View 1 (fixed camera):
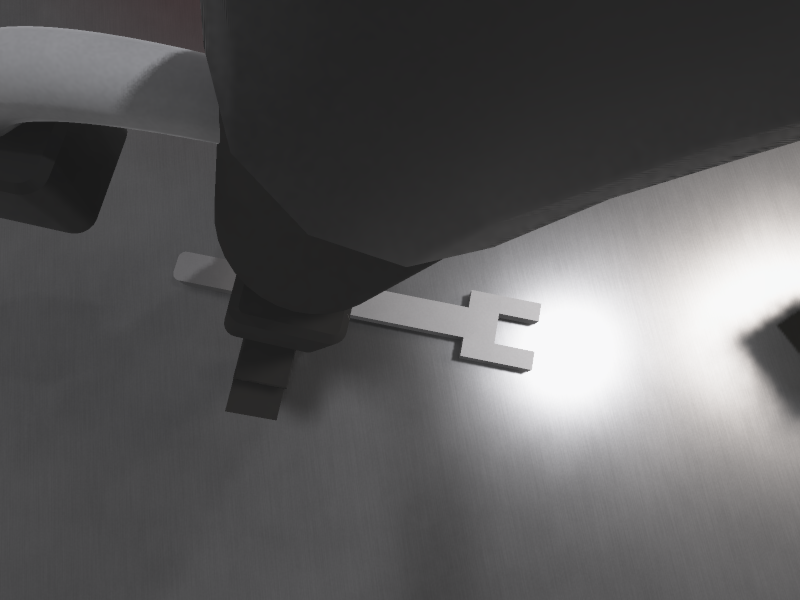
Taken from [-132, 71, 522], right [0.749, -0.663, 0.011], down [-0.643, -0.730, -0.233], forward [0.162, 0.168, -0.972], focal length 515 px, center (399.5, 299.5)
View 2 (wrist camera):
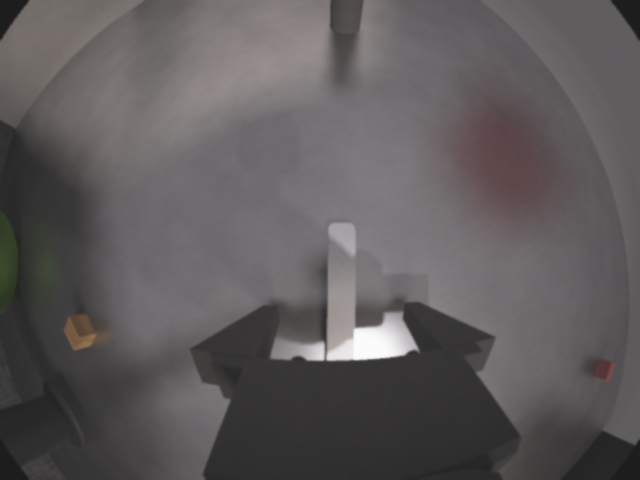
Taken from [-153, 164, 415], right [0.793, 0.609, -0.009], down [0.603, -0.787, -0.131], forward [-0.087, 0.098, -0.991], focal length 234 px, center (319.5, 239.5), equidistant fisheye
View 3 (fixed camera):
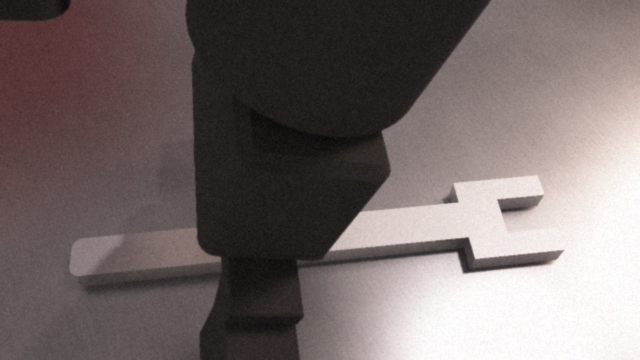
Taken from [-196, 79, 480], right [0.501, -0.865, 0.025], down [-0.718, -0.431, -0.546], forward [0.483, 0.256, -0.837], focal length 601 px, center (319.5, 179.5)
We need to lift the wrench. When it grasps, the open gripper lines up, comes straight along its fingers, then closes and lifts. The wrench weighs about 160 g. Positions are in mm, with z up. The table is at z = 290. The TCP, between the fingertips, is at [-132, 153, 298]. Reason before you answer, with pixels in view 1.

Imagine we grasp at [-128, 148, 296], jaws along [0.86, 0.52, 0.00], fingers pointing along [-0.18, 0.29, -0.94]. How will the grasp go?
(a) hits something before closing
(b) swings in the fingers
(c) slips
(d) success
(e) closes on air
Open fingertips: [263, 353] and [312, 223]
Their height above the table: 6 mm
Way in: clear.
The fingers overlap it by 4 mm from their tips.
Width at the pads: 14 mm
Once gripped, the pads press on it about 5° from head-on.
Weight: about 160 g
Center of mass: [371, 305]
The pads can hold that.
Answer: d
